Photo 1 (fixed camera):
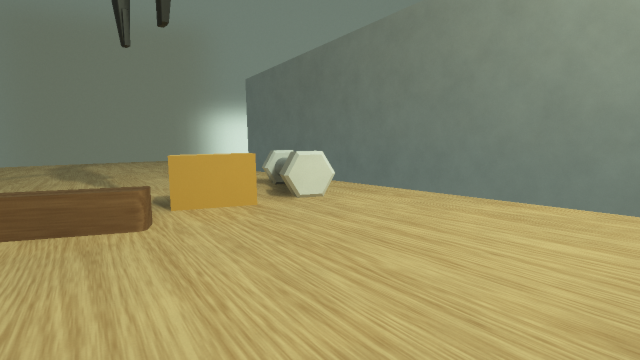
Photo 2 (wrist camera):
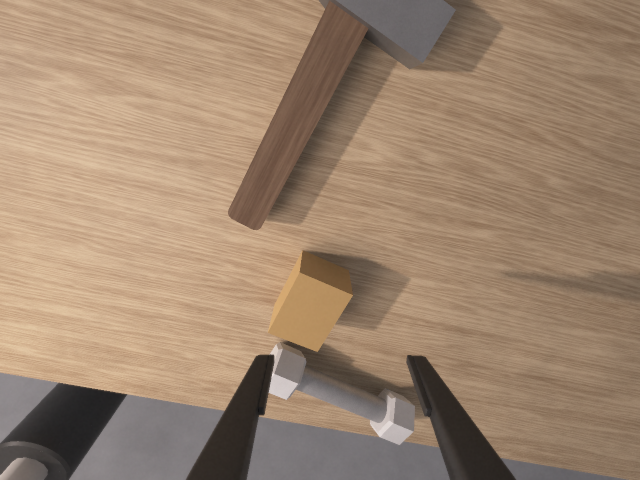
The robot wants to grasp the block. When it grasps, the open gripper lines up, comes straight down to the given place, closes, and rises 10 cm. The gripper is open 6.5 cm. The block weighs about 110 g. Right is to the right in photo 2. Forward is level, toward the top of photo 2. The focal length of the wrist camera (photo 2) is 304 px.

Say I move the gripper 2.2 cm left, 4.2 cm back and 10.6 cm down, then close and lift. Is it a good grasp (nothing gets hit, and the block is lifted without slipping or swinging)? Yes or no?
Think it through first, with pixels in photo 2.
Open fingertips: [269, 303] and [344, 303]
Their height above the table: 2.5 cm
Way in: clear.
The fingers overlap it by 1.6 cm from their tips.
Width at the pads: 5.3 cm
Once gripped, the pads press on it about 25° from head-on.
Weight: about 110 g
Center of mass: [309, 300], 0.1 cm horizontally from the middle of where it's gripped
The pads can hold that.
Answer: Yes

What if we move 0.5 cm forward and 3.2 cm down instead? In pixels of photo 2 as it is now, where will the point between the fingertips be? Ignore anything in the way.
[337, 310]

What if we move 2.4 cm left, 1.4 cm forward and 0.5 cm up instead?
[288, 342]

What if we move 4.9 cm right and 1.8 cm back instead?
[434, 384]

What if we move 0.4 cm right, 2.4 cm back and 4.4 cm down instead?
[341, 335]
